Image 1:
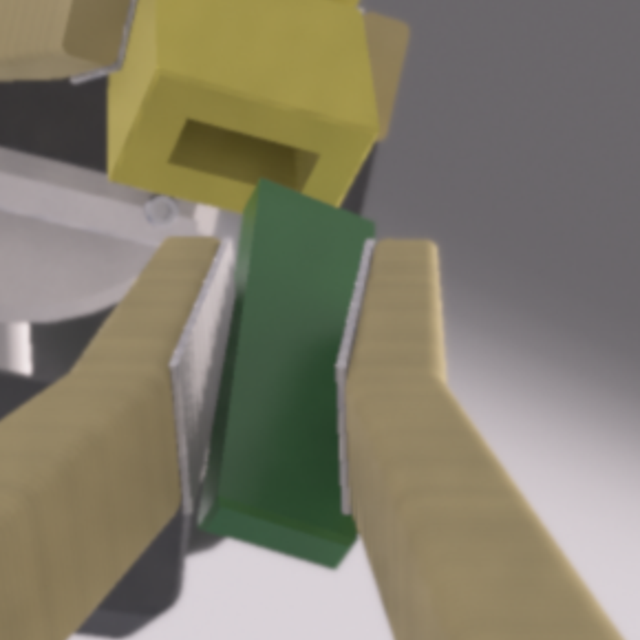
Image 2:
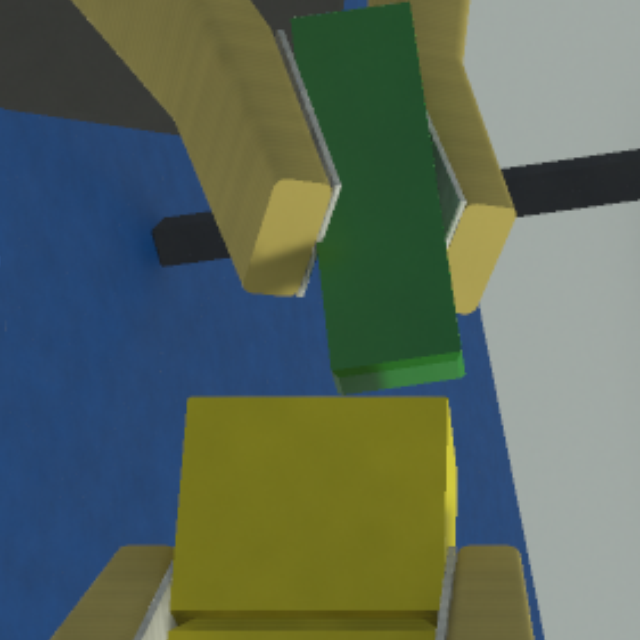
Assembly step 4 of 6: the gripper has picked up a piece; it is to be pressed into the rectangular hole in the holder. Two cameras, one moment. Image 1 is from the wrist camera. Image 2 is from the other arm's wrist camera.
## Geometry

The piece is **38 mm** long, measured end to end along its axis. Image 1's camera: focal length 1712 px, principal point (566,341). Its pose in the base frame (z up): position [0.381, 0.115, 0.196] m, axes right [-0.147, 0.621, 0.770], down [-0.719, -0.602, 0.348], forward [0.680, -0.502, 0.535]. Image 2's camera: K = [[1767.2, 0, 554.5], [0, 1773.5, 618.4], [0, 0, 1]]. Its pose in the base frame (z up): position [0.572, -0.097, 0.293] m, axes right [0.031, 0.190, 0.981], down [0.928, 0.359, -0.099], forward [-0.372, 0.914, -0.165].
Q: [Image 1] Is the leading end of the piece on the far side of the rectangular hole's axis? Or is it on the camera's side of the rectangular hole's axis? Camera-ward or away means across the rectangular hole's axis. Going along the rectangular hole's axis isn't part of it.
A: far side

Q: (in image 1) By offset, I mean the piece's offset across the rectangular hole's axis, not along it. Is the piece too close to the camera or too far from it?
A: Too far

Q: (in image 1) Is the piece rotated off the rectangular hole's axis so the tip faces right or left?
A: right

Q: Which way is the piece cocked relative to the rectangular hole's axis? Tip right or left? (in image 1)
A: right

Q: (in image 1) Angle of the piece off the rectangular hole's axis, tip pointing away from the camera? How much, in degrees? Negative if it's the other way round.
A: 4.2

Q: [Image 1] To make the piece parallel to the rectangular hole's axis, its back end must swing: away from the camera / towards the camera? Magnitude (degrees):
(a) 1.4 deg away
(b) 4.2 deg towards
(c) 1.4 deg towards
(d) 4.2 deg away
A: d

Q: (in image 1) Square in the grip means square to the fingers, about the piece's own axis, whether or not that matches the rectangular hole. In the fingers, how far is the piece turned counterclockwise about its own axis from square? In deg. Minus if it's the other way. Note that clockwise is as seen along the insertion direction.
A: -28.0
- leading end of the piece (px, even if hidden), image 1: (310,212)
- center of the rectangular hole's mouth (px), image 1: (244,158)
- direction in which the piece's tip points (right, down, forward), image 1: [-0.05, -0.68, 0.73]
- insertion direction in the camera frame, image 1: [-0.17, -0.73, 0.66]
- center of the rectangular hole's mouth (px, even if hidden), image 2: (328,433)
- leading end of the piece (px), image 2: (399,378)
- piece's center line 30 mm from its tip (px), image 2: (362,92)
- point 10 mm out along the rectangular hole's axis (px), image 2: (333,329)
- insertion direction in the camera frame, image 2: [0.00, 0.93, -0.37]
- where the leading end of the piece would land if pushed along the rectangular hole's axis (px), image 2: (397,435)
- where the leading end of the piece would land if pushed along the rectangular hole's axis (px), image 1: (305,171)
